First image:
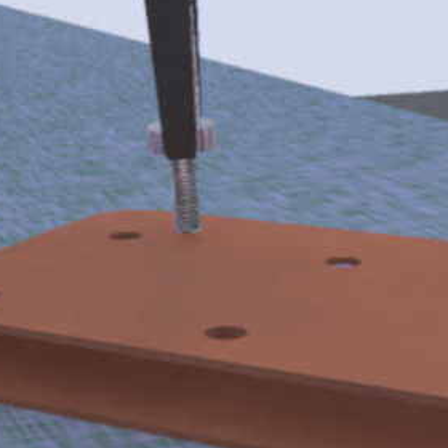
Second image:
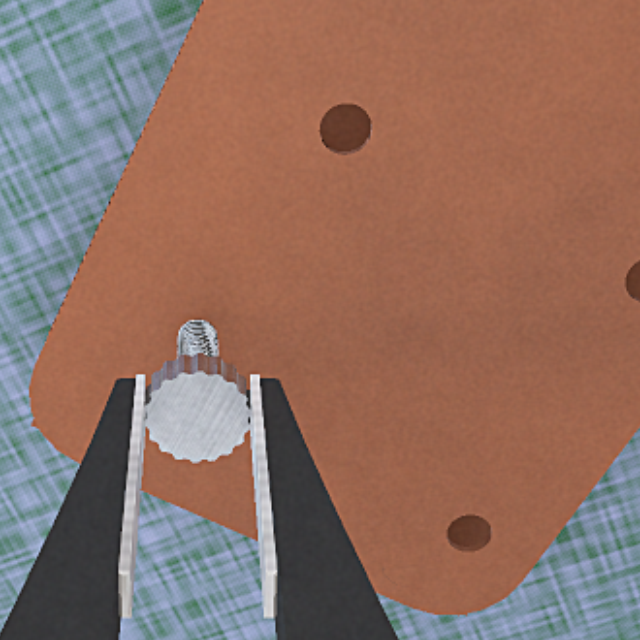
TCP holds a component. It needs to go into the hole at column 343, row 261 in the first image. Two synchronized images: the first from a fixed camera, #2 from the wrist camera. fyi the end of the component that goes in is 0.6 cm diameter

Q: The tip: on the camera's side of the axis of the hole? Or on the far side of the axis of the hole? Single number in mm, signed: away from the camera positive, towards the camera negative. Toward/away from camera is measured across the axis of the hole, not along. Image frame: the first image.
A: 20.8
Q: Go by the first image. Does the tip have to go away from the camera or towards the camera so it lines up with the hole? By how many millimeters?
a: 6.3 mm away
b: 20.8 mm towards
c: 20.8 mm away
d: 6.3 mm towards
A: b
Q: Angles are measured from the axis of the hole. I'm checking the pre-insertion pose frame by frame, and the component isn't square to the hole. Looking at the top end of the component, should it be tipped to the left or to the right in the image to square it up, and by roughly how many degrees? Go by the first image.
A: To the right, about 3°
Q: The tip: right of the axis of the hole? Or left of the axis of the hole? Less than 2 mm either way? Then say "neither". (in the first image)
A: Left
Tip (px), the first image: (188, 229)
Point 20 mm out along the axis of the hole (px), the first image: (343, 161)
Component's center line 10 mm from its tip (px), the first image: (184, 184)
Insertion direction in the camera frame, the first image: [0.01, 0.99, 0.13]
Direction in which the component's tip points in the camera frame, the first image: [0.08, 0.98, 0.19]
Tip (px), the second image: (197, 335)
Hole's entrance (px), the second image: (345, 129)
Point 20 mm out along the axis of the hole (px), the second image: (354, 172)
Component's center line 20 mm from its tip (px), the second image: (197, 406)
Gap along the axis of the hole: 1.6 mm
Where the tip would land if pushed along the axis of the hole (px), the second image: (198, 331)
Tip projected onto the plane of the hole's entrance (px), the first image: (188, 237)
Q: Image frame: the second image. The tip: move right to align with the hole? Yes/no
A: Yes
